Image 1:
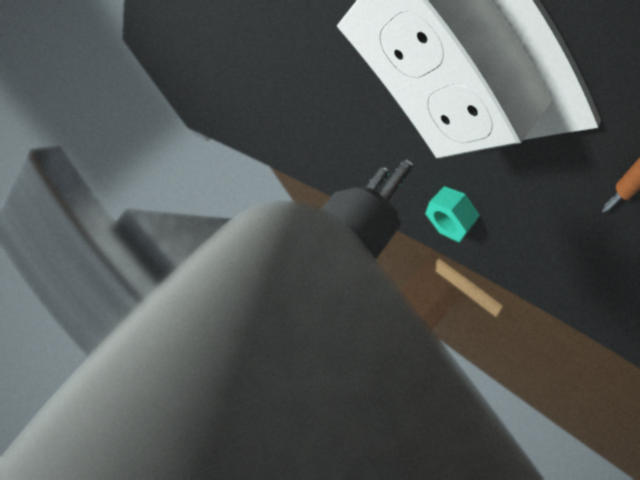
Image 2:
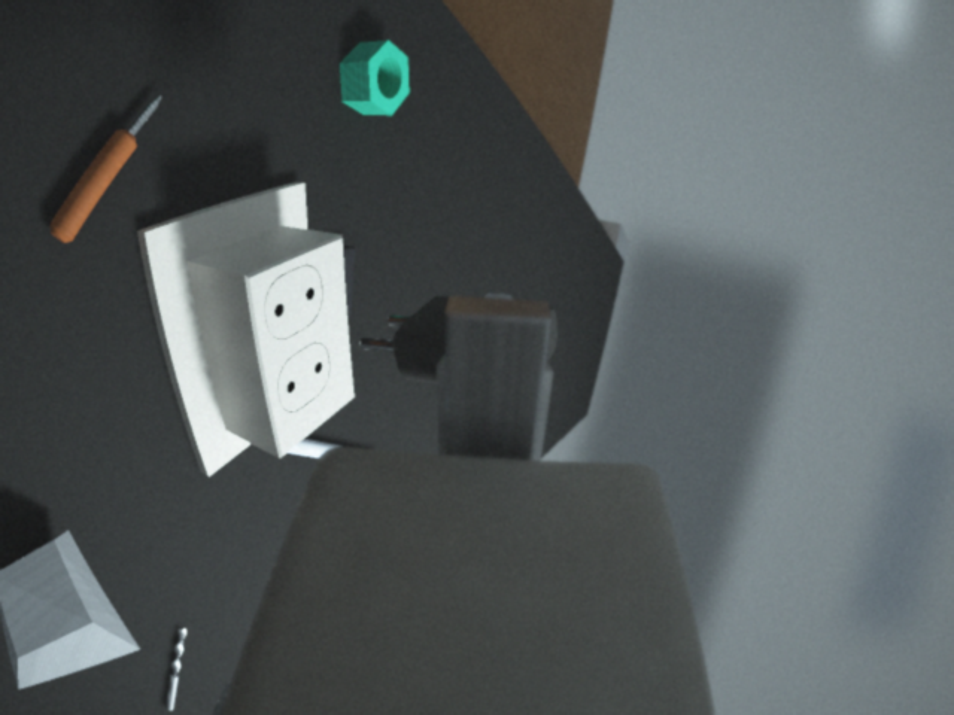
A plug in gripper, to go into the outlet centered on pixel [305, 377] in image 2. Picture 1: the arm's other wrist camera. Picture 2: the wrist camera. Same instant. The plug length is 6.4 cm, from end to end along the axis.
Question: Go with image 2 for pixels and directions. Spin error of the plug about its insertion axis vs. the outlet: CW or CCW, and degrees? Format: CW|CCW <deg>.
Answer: CCW 3
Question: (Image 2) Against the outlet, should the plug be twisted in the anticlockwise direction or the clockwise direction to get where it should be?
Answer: clockwise
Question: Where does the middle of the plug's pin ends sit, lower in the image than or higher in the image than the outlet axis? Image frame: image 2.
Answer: higher
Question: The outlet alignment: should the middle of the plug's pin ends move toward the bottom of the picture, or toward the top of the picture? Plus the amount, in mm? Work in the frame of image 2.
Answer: down, 26.8 mm
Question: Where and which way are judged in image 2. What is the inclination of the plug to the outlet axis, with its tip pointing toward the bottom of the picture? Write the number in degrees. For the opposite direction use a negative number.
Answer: 8
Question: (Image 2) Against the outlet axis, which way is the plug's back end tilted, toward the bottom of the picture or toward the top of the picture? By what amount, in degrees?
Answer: up, 8 degrees
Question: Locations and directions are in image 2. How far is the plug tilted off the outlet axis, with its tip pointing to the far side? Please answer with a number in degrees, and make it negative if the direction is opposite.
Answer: 5
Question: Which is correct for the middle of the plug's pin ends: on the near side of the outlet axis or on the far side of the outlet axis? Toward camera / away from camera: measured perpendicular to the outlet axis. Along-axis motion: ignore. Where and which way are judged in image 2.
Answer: near side
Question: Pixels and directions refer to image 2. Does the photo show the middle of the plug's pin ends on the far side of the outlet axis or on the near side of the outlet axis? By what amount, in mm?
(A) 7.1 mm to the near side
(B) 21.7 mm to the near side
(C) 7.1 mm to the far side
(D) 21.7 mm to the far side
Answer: B
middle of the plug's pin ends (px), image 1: [396, 167]
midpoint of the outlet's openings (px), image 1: [409, 46]
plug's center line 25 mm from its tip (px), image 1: [357, 217]
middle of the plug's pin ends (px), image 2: [376, 331]
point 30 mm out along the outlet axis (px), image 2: [357, 396]
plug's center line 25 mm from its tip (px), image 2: [435, 336]
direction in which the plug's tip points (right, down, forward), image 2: [-0.90, -0.09, 0.42]
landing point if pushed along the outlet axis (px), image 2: [294, 308]
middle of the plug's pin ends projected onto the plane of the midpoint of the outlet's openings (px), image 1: [456, 110]
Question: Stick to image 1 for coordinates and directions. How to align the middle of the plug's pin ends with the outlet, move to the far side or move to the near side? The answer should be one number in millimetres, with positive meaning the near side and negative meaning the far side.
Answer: 3.2
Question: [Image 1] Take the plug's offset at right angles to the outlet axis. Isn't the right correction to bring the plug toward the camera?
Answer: Yes
